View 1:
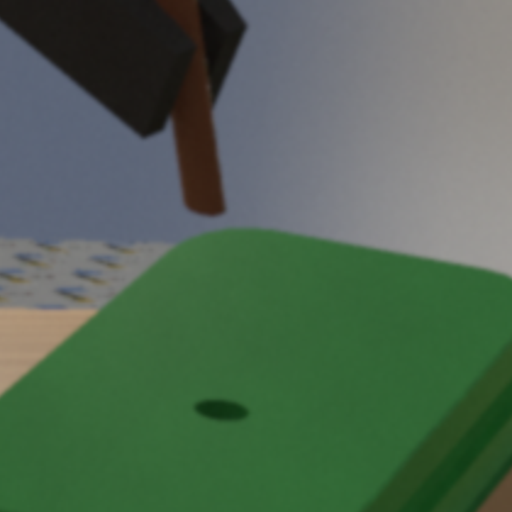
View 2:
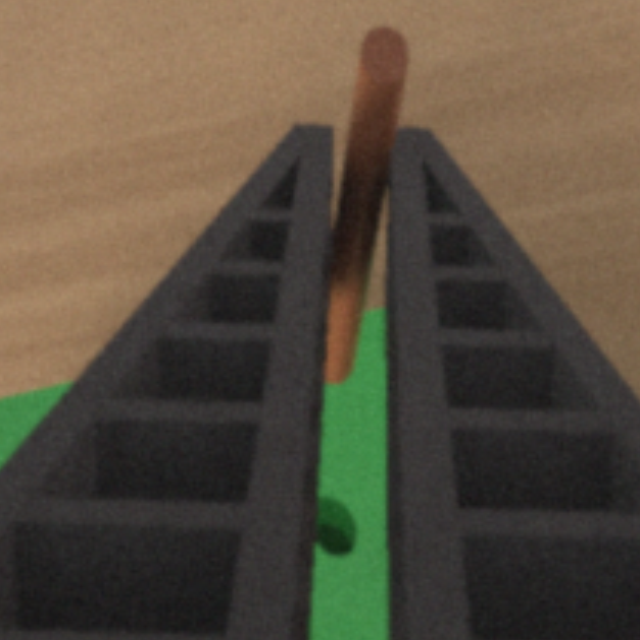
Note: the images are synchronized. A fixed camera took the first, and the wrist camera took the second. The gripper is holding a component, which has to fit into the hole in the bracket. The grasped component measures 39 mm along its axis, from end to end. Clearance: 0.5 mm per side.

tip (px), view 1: (204, 205)
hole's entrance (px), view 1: (221, 410)
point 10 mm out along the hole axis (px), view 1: (216, 344)
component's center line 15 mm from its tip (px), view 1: (190, 104)
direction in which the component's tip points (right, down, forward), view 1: [0.16, 0.87, 0.47]
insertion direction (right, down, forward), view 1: [0.10, 0.91, 0.40]
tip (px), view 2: (335, 355)
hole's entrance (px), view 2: (332, 526)
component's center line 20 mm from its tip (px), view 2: (358, 214)
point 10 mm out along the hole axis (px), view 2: (332, 474)
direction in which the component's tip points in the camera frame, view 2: [-0.11, 0.67, 0.73]
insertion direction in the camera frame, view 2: [-0.01, 0.65, 0.76]
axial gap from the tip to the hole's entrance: 30.4 mm
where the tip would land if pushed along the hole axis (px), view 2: (333, 525)
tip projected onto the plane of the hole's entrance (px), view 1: (221, 410)
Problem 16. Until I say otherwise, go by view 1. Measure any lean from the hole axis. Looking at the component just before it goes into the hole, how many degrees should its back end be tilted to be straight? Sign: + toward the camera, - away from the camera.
-4.8°
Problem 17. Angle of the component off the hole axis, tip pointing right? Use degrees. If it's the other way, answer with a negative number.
+3.1
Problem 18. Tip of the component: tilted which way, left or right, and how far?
3.1° to the right
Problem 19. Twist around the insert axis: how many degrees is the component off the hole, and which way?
18.7°, clockwise
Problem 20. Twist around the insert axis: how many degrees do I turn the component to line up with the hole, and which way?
18.7°, counterclockwise
